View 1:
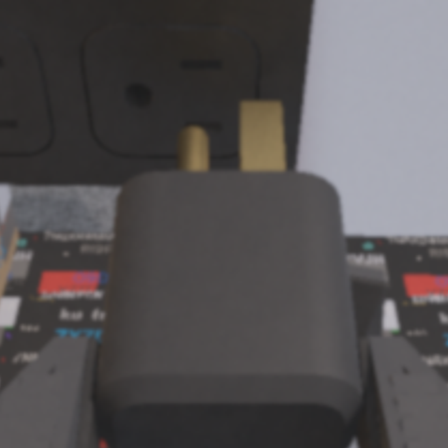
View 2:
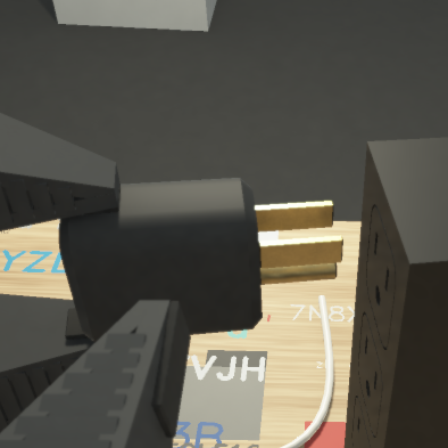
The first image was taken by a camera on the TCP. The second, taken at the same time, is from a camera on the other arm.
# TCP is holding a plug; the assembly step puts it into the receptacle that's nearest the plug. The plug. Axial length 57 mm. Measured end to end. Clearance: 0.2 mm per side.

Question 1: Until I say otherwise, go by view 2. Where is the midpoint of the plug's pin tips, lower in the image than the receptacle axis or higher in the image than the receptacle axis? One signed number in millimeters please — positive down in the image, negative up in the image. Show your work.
Leading end at (336, 249), receptacle at (379, 277)
Gap along the axis ≈ 10.7 mm
Pushed straight in, it lands at (382, 245)
Its miss has a component of 31.9 px up in the image
Scale that way ≈ 4.27 px/mm
Offset = 31.9 / 4.27 = 7.5 mm
So: -7.5
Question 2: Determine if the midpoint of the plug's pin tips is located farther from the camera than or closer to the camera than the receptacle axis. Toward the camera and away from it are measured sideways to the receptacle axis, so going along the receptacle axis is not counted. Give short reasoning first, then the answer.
View 2: leading end at (336, 249), receptacle at (379, 277)
View 1: leading end at (228, 136), receptacle at (172, 96)
Let g be the gap along the axis, d the offset away from view 2's camera, and s the offset downward in view 2
s ≈ -7.5 mm
In view 2 it looks 9.2 mm out along the axis: 0.98 g + 0.2 d = 9.2
In view 1 it looks 9.5 mm across the axis (right is positive): -0.73 d - 0.68 s = 9.5
Solving: g = 10.6 mm, d = -6.0 mm
So: closer
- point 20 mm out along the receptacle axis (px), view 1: (167, 177)
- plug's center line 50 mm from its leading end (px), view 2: (110, 265)
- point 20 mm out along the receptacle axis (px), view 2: (296, 284)
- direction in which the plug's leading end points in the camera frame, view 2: [0.98, -0.09, 0.17]
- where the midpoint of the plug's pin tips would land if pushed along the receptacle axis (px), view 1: (228, 95)
